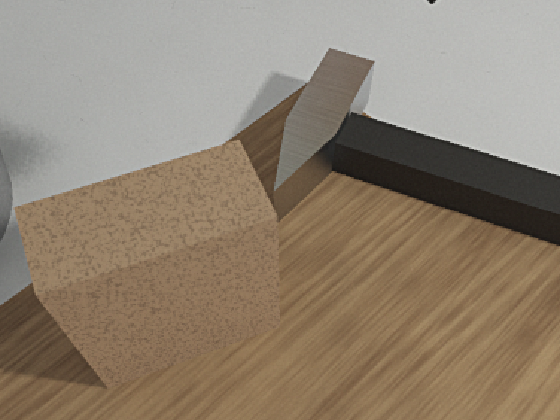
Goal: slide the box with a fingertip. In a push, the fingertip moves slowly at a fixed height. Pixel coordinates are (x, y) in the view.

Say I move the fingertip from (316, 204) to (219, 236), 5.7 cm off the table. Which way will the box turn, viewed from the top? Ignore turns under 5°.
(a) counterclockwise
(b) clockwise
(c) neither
c
